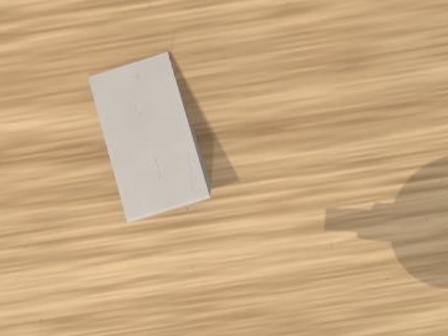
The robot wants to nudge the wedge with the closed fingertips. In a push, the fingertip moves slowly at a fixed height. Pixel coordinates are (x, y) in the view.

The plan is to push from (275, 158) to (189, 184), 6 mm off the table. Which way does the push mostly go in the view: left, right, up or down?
left

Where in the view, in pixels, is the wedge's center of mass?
(155, 153)

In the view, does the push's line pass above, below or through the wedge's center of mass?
Below it

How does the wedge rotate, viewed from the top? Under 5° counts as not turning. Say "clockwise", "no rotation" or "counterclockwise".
clockwise
